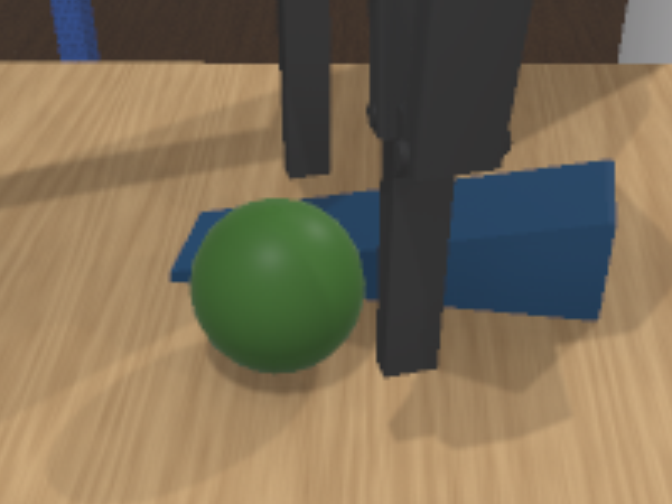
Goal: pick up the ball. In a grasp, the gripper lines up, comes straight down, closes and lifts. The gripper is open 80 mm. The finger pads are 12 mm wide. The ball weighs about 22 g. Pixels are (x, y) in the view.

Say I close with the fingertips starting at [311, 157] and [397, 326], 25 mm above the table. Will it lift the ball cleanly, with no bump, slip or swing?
No.
